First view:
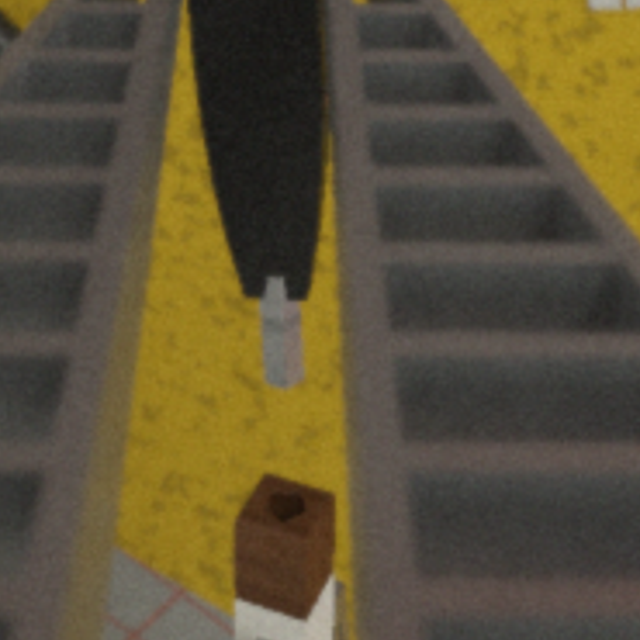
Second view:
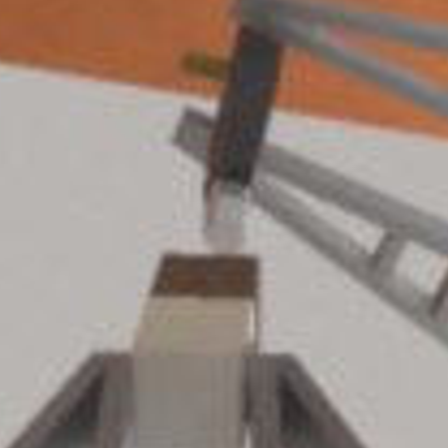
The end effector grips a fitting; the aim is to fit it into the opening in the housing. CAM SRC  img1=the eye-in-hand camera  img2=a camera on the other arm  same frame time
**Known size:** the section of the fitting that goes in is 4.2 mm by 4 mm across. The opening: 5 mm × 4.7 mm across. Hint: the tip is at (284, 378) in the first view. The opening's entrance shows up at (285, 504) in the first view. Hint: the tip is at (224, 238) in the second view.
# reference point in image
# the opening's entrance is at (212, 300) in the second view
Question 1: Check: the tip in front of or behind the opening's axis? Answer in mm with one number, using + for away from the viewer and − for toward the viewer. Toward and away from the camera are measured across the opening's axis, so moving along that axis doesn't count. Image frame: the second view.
0
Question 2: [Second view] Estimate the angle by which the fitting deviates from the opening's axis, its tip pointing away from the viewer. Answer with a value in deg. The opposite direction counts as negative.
4
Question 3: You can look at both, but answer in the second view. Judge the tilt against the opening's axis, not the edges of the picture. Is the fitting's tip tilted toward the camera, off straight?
No.
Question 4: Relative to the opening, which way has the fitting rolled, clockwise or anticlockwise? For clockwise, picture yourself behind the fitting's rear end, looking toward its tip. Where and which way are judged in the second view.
anticlockwise
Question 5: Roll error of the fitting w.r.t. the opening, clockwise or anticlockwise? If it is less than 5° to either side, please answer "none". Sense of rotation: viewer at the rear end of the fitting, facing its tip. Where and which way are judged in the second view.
anticlockwise
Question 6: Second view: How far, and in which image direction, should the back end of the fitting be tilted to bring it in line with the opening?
2° to the right
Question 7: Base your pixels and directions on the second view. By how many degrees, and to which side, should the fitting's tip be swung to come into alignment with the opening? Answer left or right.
2 degrees, left
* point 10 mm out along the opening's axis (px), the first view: (285, 433)
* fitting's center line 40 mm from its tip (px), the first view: (261, 38)
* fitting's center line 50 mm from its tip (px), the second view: (248, 83)
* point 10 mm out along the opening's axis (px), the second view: (220, 265)
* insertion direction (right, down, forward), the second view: [-0.06, 0.38, -0.92]
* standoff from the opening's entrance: 17 mm
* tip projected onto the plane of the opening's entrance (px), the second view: (210, 297)
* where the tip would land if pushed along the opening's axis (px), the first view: (283, 502)
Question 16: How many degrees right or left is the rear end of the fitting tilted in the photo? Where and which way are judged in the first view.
4° left.
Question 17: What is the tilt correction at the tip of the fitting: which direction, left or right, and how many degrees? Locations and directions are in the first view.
Left, 4°
